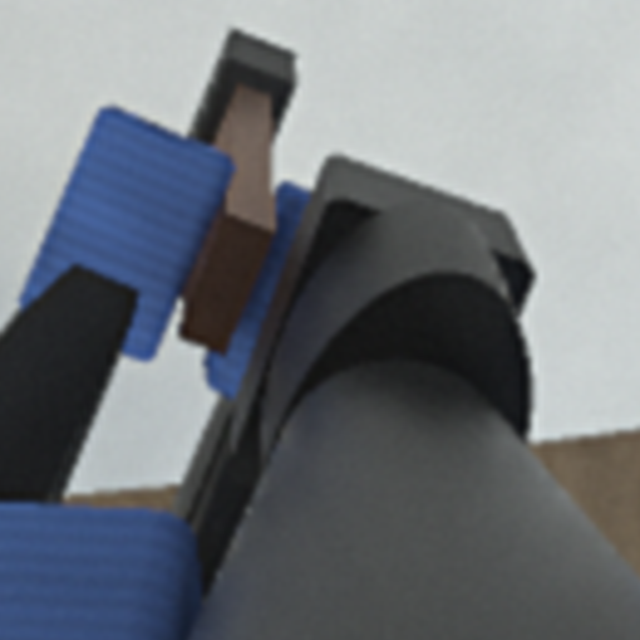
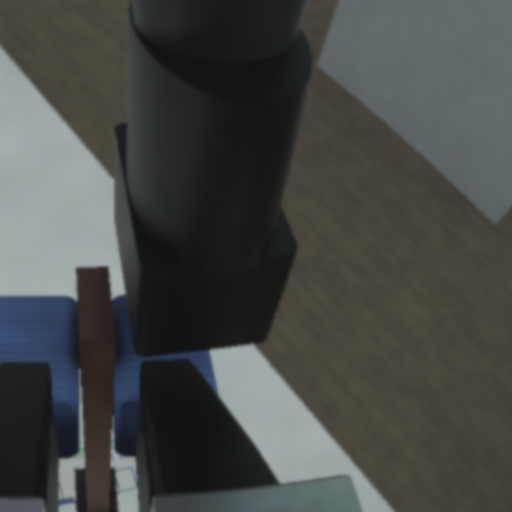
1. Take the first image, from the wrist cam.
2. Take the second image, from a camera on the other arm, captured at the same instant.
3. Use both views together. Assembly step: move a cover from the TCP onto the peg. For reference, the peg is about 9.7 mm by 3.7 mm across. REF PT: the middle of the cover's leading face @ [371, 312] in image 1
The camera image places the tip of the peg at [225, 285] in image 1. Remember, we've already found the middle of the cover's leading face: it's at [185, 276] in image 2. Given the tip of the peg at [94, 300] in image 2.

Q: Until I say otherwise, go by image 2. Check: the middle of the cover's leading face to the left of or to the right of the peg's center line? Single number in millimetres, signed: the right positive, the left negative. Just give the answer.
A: 10

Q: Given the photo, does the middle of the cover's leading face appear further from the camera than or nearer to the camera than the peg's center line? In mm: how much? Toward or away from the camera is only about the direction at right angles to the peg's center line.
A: further, 4 mm

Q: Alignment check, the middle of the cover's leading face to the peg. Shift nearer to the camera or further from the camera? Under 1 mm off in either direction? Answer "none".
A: nearer

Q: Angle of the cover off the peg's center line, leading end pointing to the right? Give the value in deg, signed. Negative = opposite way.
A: 0.8

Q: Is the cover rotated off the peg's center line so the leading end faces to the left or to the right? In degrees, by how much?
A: right, 0.8 degrees

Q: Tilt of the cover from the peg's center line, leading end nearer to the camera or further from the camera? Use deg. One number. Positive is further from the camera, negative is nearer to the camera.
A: 1.5

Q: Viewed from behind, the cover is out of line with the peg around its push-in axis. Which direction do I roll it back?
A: Clockwise

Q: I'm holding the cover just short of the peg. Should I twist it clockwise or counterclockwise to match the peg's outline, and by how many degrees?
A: Clockwise, 1.7 degrees.
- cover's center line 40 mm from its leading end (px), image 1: [404, 552]
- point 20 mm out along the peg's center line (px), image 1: [218, 373]
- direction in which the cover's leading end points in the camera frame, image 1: [-0.13, -0.20, 0.97]
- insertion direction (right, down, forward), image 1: [-0.16, -0.18, 0.97]
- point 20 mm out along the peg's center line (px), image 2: [93, 147]
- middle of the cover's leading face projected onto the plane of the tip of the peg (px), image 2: [185, 281]
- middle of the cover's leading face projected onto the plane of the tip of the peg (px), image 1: [370, 309]

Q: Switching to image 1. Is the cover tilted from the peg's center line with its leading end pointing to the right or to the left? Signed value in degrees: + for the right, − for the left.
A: 1.5

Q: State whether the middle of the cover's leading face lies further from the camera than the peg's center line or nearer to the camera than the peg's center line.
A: further

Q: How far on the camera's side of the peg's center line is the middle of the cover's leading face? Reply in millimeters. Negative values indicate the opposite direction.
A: -3
